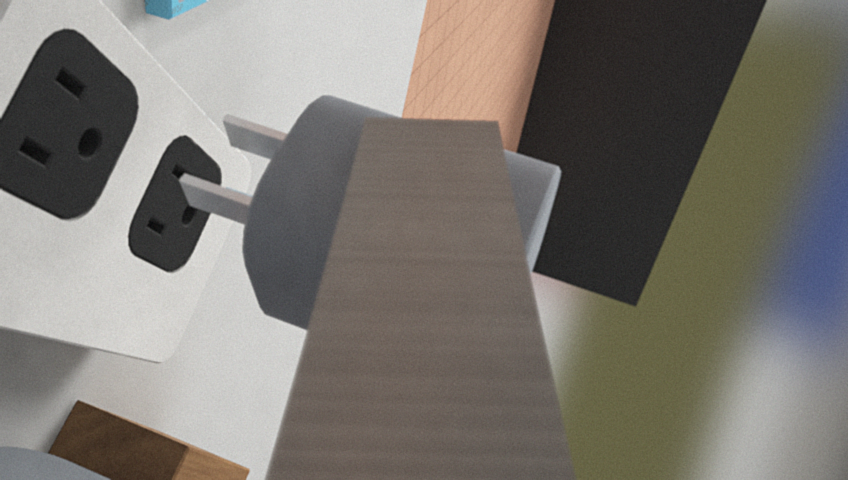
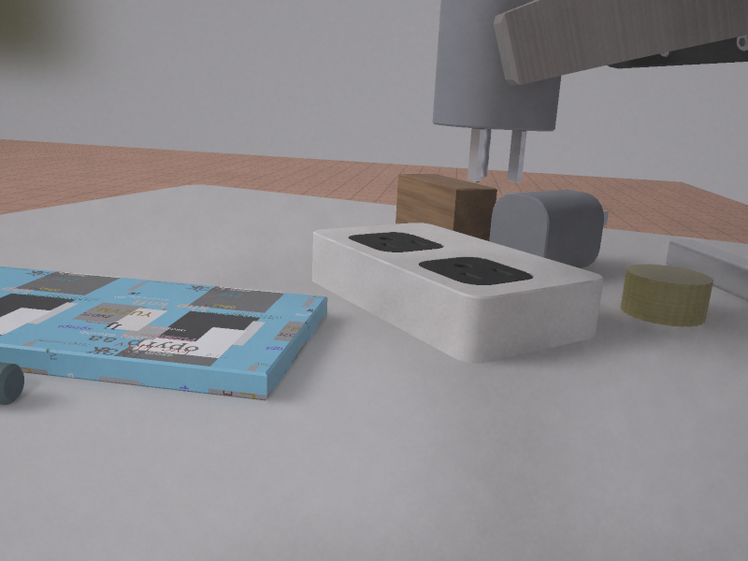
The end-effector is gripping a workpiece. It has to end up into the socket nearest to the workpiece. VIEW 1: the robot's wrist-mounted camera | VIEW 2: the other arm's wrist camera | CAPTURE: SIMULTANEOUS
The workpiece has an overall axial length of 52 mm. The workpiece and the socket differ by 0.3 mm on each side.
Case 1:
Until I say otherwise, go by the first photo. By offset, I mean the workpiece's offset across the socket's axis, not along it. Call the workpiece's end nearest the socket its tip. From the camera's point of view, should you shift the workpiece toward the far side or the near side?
The far side
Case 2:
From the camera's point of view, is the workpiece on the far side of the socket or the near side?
The near side
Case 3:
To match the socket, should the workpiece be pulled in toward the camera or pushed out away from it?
Pushed out
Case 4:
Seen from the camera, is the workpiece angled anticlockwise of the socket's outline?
No
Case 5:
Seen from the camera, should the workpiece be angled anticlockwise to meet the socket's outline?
Yes
